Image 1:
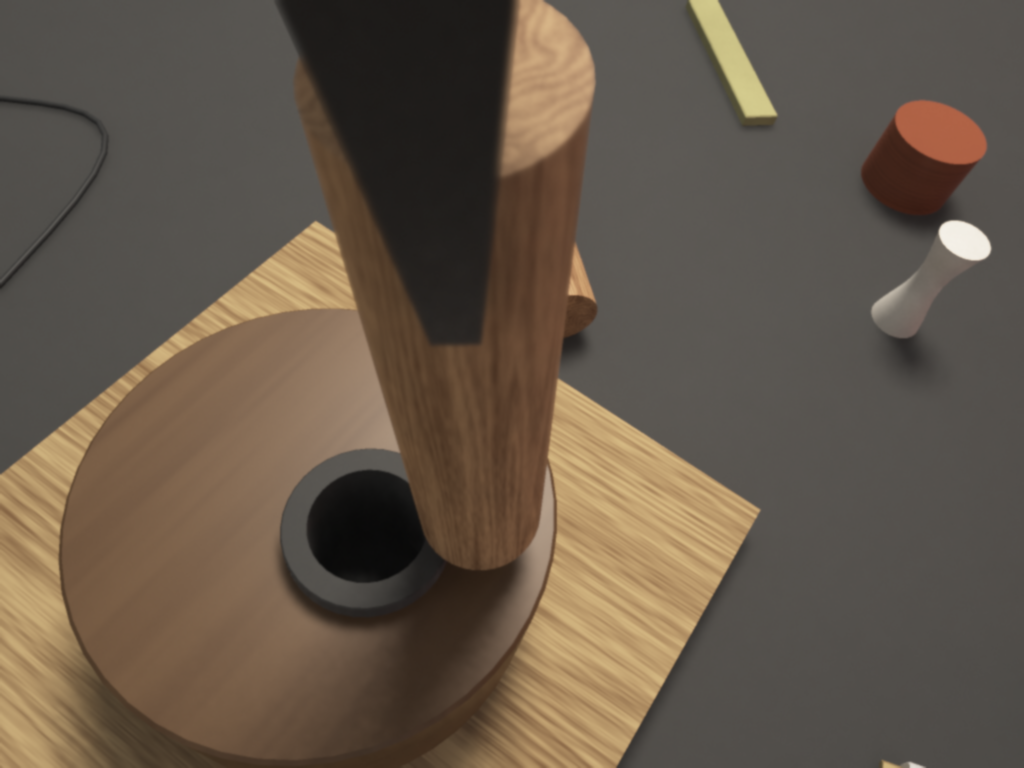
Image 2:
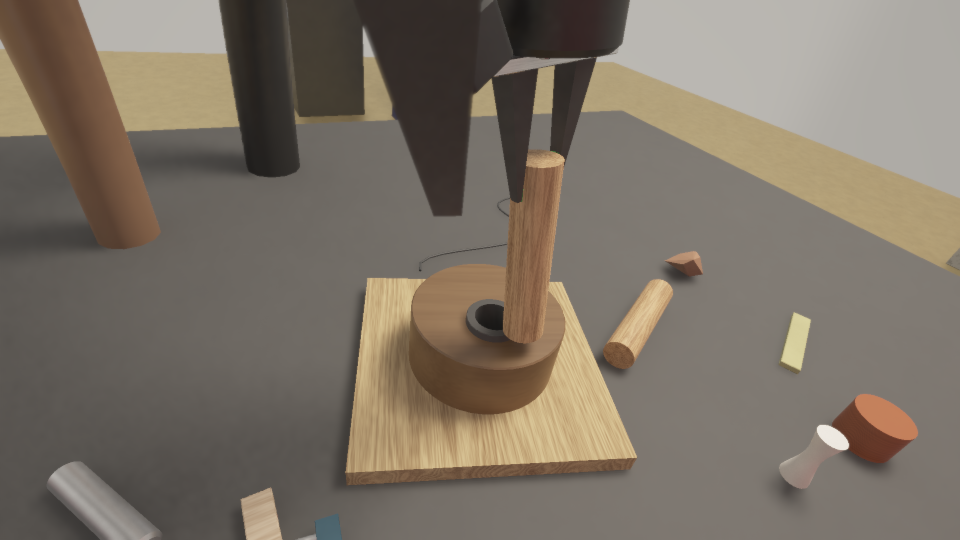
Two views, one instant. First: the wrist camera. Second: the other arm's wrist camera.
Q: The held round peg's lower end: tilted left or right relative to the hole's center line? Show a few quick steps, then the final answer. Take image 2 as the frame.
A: Lower end at (522, 329)
50 mm back along its center line: (528, 267)
If it were straight, that would be at (537, 270)
The difference has a component of 9.8 px left
At about 1.64 px/mm, that's 9.8 / 1.64 = 6.0 mm
Its back end leans asin(6.0 / 50) = 7° that way, so its lower end points right
Final answer: Right

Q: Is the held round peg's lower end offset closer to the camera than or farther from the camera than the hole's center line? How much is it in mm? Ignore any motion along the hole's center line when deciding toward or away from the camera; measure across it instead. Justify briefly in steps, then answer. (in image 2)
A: Image 2: lower end at (522, 329), hole at (493, 316)
Image 1: lower end at (480, 510), hole at (367, 524)
Let g be the gap along the axis, d the offset away from image 2's camera, and s the offset to the right in image 2
s ≈ 21.5 mm
In image 2 it looks -4.4 mm out along the axis: 0.75 g + 0.66 d - 0.03 s = -4.4
In image 1 it looks -0.7 mm out along the axis: 0.37 g + 0.85 d + 0.38 s = -0.7
Solving: g = 6.8 mm, d = -13.4 mm
Final answer: 13.4 mm closer

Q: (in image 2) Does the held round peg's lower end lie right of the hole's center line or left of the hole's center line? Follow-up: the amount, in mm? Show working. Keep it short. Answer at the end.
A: Lower end at (522, 329), hole at (493, 316)
Gap along the axis ≈ 7.0 mm
Pushed straight in, it lands at (521, 336)
Its miss has a component of 30.8 px right
Scale that way ≈ 1.44 px/mm
Offset = 30.8 / 1.44 = 21.4 mm
Final answer: 21.4 mm right

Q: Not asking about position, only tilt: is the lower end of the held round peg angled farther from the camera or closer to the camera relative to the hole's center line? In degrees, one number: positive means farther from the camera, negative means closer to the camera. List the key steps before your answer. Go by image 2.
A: If it were straight, the held round peg would be seen about 48° from end-on
It's seen about 49° from end-on
Its back end leans 49 - 48 = 1° farther from the camera, so its lower end points closer to the camera
Final answer: -1
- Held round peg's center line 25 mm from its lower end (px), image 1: (477, 468)
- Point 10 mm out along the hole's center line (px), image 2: (496, 306)
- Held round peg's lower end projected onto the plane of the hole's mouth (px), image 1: (478, 522)

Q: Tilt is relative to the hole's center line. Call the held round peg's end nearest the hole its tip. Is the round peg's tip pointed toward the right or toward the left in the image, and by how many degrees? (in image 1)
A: Toward the right, 6°

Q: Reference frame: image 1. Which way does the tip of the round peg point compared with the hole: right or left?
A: Right
